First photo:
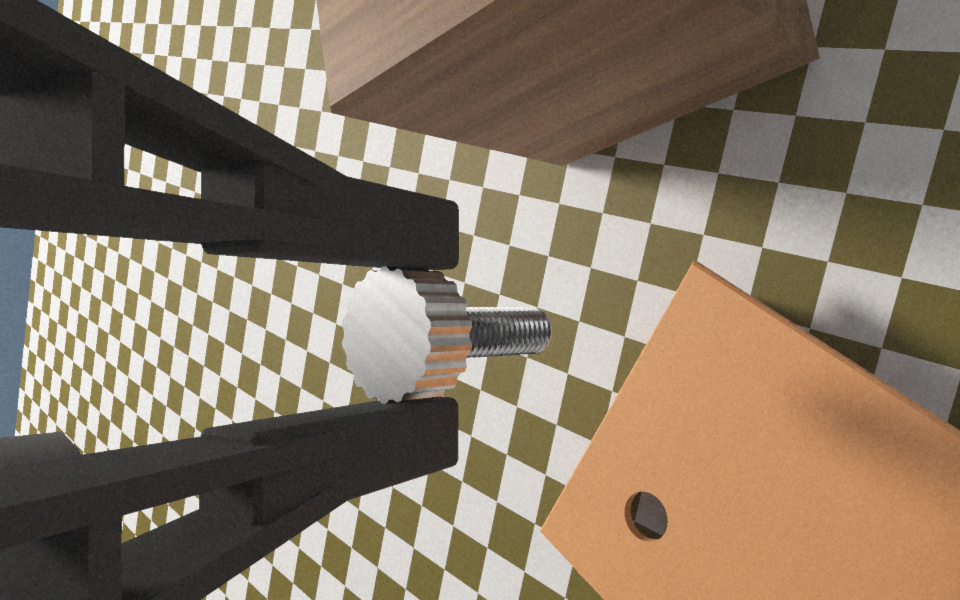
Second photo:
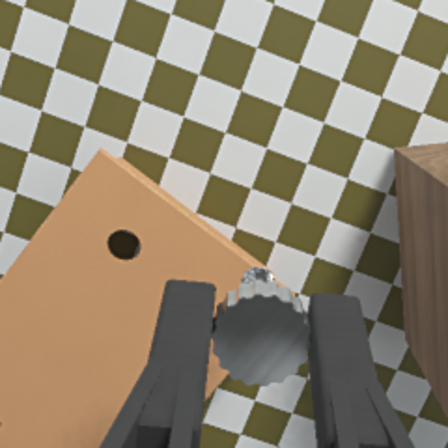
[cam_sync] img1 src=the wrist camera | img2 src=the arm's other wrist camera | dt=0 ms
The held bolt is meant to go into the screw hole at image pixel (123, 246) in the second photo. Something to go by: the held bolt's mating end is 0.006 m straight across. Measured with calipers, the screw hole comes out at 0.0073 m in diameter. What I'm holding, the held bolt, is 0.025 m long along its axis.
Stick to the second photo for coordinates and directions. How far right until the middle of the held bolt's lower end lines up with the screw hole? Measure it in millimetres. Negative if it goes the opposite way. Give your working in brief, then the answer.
Leading end at (258, 281), screw hole at (123, 246)
Gap along the axis ≈ 22.2 mm
Pushed straight in, it lands at (255, 245)
Its miss has a component of 128.0 px right
Scale that way ≈ 4.79 px/mm
Offset = 128.0 / 4.79 = 26.7 mm
=> -26.7
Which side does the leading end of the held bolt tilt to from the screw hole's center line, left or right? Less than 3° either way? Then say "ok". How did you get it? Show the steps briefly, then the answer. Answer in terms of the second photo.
Leading end at (258, 281)
20 mm back along its center line: (260, 326)
If it were straight, that would be at (260, 326)
The difference has a component of 0.0 px right
At about 6.59 px/mm, that's 0.0 / 6.59 = 0.0 mm
Its rear end leans asin(0.0 / 20) = 0° that way
=> ok
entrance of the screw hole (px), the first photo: (645, 516)
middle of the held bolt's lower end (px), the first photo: (535, 330)
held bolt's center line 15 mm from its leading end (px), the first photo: (452, 333)
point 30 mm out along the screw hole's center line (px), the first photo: (512, 565)
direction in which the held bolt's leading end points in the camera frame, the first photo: [0.68, 0.01, 0.73]
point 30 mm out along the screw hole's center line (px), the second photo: (93, 298)
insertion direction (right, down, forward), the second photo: [-0.02, -0.23, 0.97]
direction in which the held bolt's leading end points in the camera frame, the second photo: [-0.02, -0.23, 0.97]
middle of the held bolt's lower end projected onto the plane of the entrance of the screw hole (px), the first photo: (628, 328)
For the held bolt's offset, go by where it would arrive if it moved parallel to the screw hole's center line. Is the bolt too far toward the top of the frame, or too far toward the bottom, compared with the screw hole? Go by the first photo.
Too far toward the top
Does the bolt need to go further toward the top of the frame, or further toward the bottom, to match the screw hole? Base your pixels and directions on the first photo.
Further toward the bottom
